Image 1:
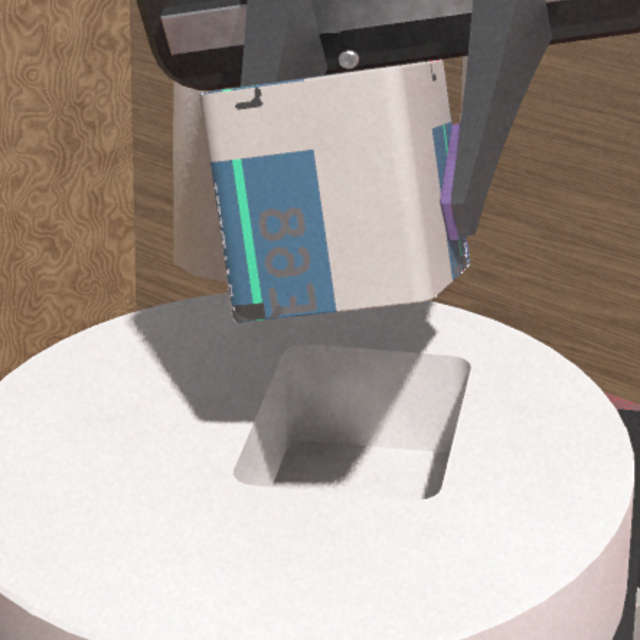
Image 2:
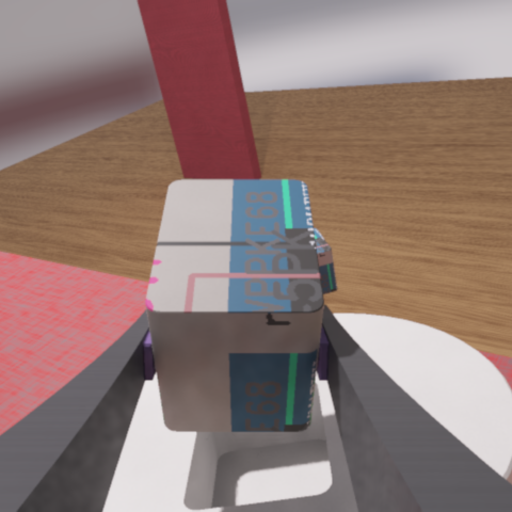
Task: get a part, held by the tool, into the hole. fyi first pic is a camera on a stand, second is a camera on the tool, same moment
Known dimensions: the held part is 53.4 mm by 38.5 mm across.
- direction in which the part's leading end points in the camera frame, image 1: [0.13, 0.99, 0.10]
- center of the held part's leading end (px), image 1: (358, 292)

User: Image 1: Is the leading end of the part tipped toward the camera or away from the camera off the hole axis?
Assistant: toward
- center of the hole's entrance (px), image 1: (357, 416)
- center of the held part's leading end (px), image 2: (238, 353)
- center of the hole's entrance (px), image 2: (258, 436)

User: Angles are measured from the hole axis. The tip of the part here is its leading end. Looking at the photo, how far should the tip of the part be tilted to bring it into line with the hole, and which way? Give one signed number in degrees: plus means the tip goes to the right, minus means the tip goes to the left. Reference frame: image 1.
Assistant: -8°

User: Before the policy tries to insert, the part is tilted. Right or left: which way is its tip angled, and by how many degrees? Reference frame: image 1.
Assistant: Right, 8 degrees
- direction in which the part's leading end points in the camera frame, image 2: [0.00, 0.78, 0.63]
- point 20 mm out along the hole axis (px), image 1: (357, 331)
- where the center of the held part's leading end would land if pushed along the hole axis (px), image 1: (358, 417)
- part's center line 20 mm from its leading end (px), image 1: (343, 192)
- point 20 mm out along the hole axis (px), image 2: (245, 380)
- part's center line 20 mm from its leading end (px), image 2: (237, 304)
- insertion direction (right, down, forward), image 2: [0.19, 0.93, 0.32]
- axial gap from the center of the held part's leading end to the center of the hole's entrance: 29.1 mm

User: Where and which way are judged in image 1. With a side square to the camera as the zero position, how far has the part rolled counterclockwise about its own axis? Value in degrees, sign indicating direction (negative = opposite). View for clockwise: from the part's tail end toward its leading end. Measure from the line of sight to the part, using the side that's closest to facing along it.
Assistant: -13
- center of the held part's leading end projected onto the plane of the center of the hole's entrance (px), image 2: (257, 435)
